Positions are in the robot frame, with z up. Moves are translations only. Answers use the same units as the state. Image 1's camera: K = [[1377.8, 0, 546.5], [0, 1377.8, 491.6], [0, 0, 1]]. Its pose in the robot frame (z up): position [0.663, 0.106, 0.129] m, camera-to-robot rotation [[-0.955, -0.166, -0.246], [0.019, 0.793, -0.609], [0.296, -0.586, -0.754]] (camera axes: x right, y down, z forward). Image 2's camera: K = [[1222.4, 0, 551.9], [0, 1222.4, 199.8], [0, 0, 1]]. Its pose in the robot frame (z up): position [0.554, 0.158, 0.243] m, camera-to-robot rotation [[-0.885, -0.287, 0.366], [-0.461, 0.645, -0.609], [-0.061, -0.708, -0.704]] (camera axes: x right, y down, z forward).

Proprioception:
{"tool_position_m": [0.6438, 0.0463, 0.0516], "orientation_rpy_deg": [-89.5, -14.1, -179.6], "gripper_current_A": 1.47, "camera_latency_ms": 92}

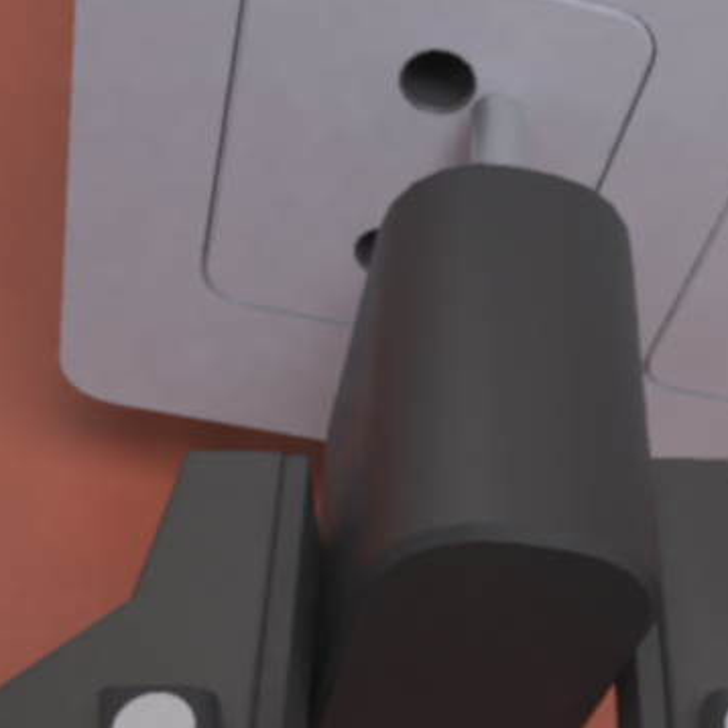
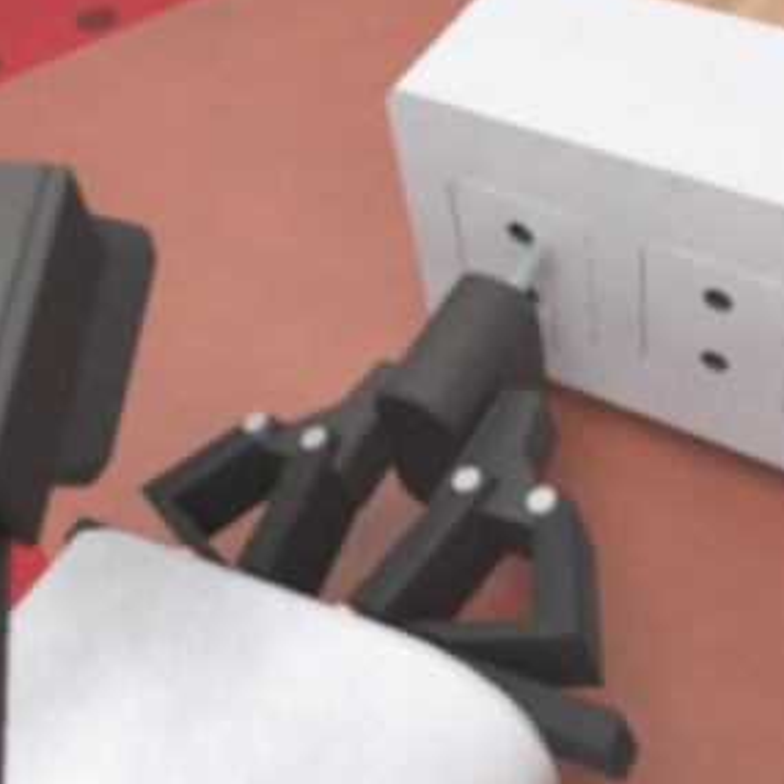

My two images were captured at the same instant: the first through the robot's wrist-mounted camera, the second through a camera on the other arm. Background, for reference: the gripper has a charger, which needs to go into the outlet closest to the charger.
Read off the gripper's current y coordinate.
0.0463 m

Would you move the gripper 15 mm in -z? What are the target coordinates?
[0.6438, 0.0463, 0.0366]

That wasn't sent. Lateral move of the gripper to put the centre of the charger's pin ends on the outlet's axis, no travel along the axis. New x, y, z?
[0.6492, 0.0463, 0.0526]
